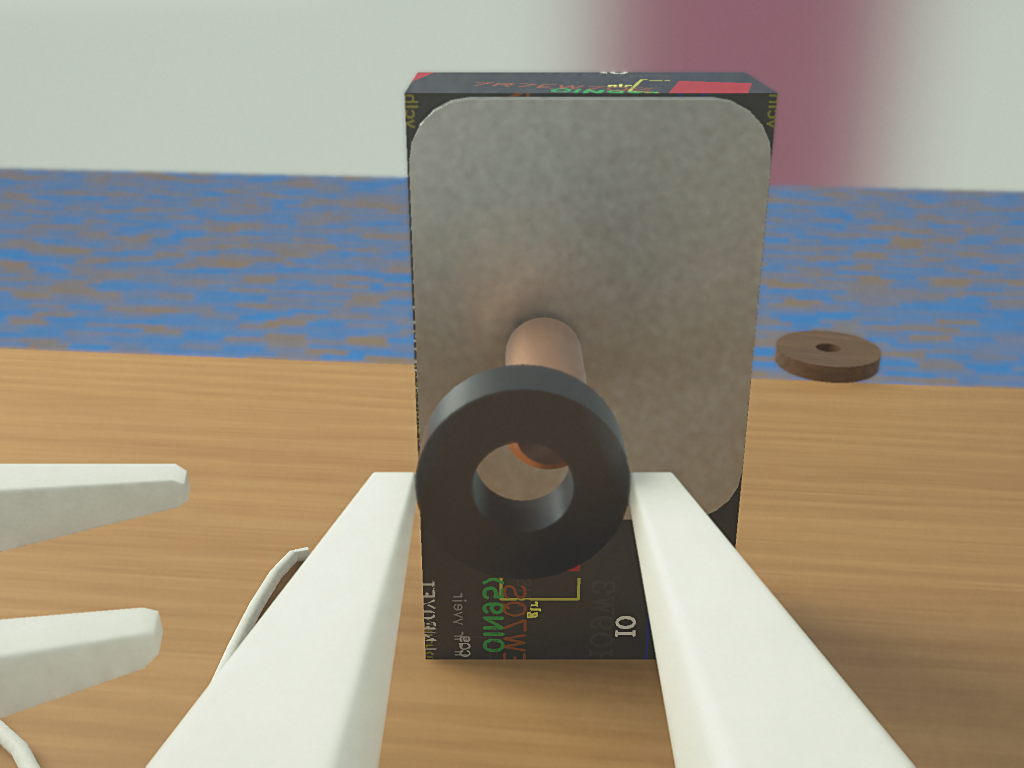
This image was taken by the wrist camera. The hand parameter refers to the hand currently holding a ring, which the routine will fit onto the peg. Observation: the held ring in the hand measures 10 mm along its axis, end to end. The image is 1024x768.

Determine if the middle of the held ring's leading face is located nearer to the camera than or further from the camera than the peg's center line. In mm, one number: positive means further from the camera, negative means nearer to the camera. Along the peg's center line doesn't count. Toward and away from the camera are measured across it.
0
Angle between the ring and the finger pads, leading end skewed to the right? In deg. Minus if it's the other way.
0.2
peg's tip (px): [549, 434]
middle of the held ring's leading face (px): [522, 458]
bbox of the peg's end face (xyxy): [516, 404, 582, 464]
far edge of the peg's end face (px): [550, 464]
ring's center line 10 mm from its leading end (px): [522, 486]
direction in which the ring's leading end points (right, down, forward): [0.00, -0.39, 0.92]
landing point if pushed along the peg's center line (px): [522, 437]
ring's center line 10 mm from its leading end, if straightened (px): [523, 486]
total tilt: 0.2°
